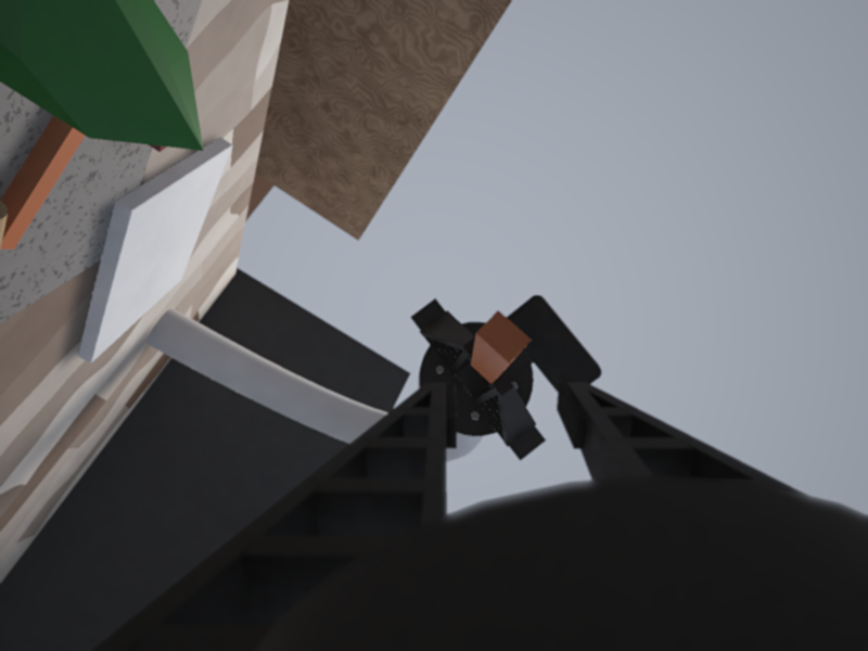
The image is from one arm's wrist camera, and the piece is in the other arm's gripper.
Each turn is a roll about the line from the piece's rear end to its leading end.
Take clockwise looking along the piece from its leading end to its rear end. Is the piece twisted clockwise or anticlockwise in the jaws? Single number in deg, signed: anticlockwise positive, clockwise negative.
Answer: +9.3
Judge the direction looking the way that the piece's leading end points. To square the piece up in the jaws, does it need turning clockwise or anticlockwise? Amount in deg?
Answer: 9.3 degrees anticlockwise
